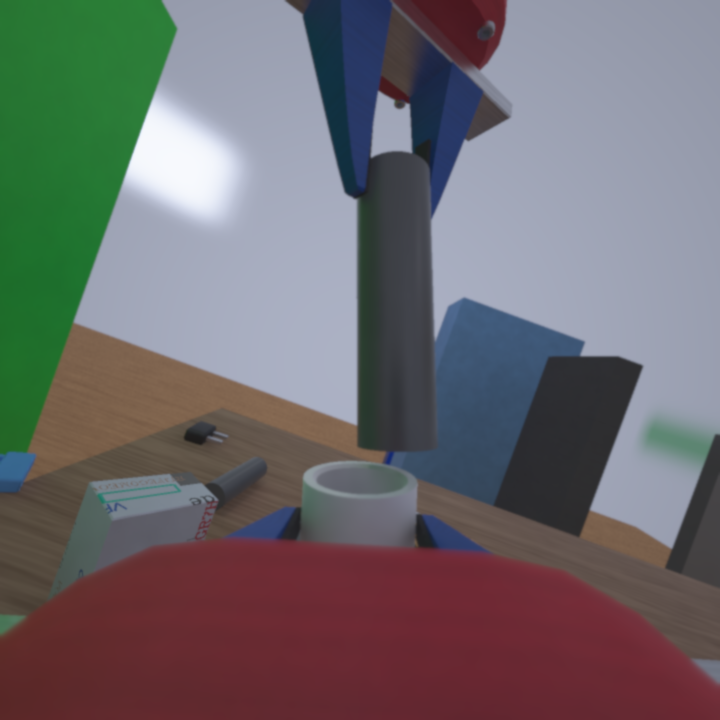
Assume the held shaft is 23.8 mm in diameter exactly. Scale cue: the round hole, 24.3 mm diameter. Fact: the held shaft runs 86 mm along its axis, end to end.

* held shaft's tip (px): [396, 445]
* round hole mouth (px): [360, 476]
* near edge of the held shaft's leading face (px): [398, 452]
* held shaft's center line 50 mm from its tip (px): [394, 283]
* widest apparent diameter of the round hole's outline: 88 px
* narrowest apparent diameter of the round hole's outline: 28 px
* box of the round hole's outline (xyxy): [316, 464, 404, 492]
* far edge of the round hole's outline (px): [363, 464]
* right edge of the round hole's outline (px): [404, 479]
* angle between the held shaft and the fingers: 8°
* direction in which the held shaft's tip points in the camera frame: [0.00, 0.99, -0.12]
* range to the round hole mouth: 9.6 cm
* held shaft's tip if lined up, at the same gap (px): [361, 448]
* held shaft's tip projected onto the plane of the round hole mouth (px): [395, 472]
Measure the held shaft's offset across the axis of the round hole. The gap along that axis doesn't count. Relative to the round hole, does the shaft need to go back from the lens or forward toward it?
Forward toward the lens, 6.4 mm.
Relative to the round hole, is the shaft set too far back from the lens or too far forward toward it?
Too far back from the lens, 6.4 mm.
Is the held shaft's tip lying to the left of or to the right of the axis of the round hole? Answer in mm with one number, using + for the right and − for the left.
10.0
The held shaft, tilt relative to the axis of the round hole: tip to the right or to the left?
right
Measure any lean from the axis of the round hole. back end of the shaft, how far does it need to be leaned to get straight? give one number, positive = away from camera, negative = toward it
-5°
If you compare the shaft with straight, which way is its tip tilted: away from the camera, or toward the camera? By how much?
Toward the camera, 5 degrees
